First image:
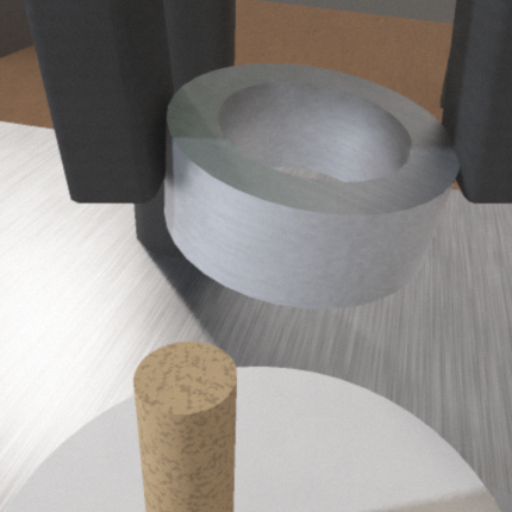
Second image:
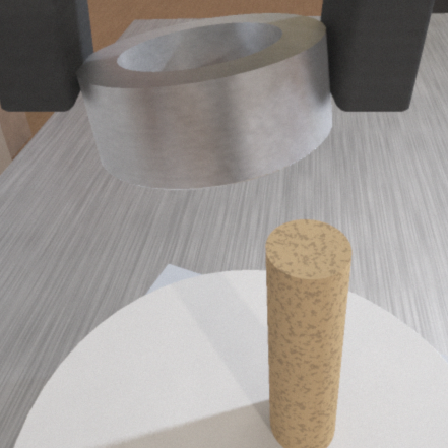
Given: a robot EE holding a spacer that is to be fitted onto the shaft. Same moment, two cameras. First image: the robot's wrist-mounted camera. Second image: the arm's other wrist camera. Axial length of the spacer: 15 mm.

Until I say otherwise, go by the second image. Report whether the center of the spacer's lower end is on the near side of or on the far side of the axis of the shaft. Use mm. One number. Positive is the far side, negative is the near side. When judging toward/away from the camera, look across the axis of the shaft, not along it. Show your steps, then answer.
The second image: bottom at (214, 130), shaft at (308, 247)
The first image: bottom at (299, 215), shaft at (185, 375)
Let g be the gap along the axis, d the offset away from the second image's camera, and s the offset to the right in the second image
s ≈ -16.3 mm
In the second image it looks 17.7 mm out along the axis: 0.72 g + 0.69 d + 0.07 s = 17.7
In the first image it looks 21.4 mm out along the axis: 0.72 g - 0.67 d + 0.19 s = 21.4
Solving: g = 30.2 mm, d = -4.2 mm
Answer: -4.2
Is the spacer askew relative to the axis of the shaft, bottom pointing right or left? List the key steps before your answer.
Bottom at (214, 130)
10 mm back along its center line: (204, 73)
If it were straight, that would be at (209, 75)
The difference has a component of 6.2 px left
At about 6.38 px/mm, that's 6.2 / 6.38 = 1.0 mm
Its top leans asin(1.0 / 10) = 6° that way, so its bottom points right
Answer: right
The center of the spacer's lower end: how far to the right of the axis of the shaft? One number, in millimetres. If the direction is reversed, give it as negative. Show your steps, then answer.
Bottom at (214, 130), shaft at (308, 247)
Gap along the axis ≈ 30.2 mm
Pushed straight on, it lands at (225, 262)
Its miss has a component of 83.0 px left
Scale that way ≈ 5.09 px/mm
Offset = 83.0 / 5.09 = 16.3 mm
Answer: -16.3
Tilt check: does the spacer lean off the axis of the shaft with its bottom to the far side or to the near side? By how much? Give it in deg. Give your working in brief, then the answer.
If it were straight, the spacer would be seen about 59° from end-on
It's seen about 67° from end-on
Its top leans 67 - 59 = 8° to the far side, so its bottom points to the near side
Answer: near side, 8°
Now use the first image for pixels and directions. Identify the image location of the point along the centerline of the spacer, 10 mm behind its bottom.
(310, 156)
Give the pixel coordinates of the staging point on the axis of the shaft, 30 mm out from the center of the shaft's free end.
(180, 218)
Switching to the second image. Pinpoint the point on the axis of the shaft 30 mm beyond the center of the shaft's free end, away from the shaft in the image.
(312, 116)
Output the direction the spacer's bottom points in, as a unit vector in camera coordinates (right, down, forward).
[0.17, 0.90, 0.41]
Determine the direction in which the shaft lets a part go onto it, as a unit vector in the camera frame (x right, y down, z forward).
[0.08, 0.85, 0.53]
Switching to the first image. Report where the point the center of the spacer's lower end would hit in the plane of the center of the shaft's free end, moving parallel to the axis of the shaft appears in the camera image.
(286, 369)
